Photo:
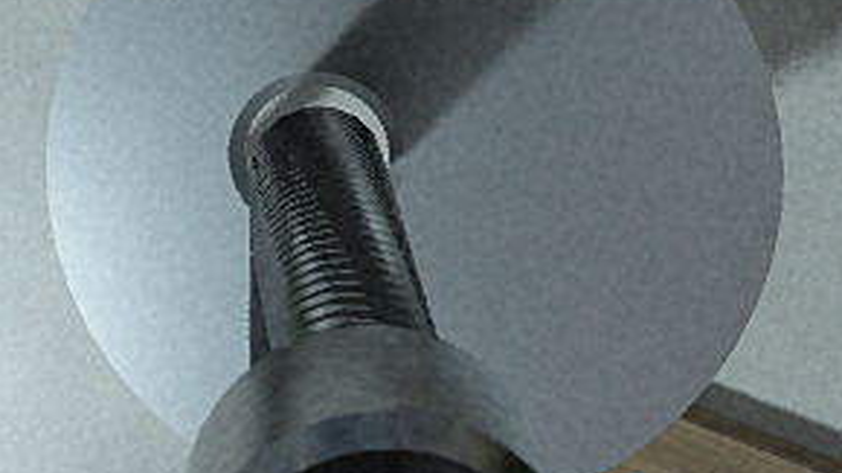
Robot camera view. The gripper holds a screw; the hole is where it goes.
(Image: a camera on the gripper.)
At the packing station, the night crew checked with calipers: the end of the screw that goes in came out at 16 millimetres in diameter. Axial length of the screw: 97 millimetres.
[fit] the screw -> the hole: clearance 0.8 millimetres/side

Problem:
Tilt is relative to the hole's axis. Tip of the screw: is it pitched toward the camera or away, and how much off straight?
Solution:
Away, 7°

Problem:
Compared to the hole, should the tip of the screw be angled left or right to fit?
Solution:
Right.

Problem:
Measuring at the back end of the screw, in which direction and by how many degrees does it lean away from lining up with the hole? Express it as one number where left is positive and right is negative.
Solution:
-5°

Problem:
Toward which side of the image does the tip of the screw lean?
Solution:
Left
